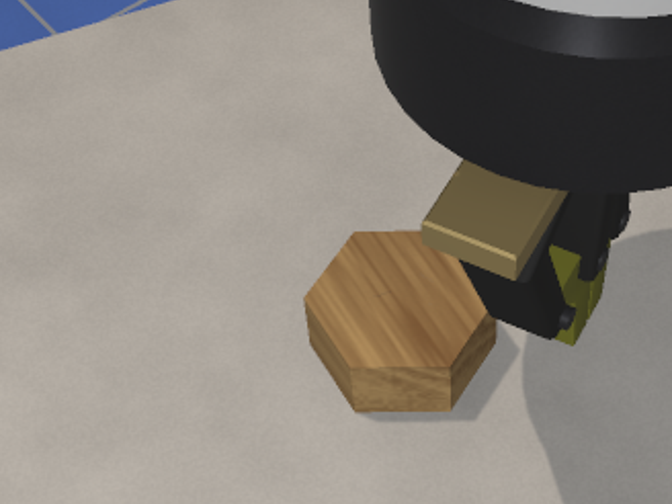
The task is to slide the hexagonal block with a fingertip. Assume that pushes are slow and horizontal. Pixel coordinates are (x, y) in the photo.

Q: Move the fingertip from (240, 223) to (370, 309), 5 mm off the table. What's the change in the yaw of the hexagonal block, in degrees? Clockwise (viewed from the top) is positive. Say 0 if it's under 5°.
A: 0
